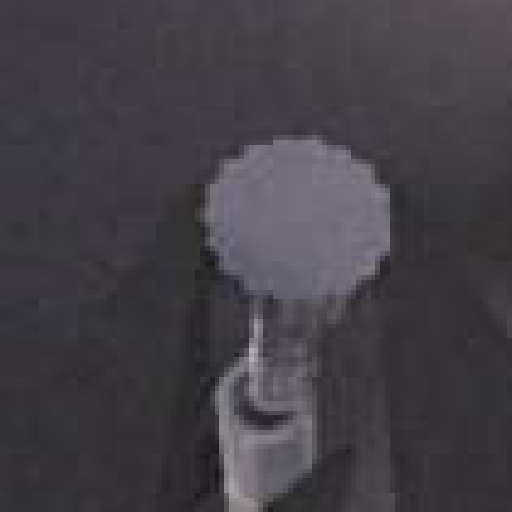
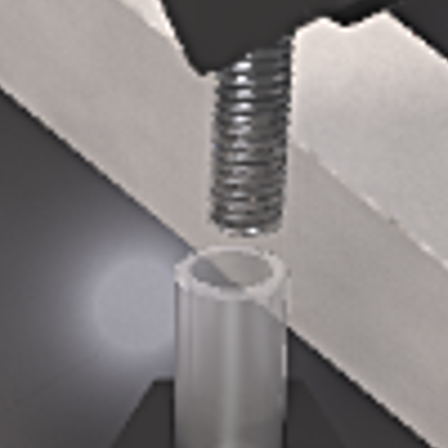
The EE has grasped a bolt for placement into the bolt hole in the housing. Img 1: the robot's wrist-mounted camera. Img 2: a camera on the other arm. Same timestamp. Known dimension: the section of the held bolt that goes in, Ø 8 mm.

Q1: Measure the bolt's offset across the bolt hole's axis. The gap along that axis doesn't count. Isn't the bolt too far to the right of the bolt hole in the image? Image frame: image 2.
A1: Yes
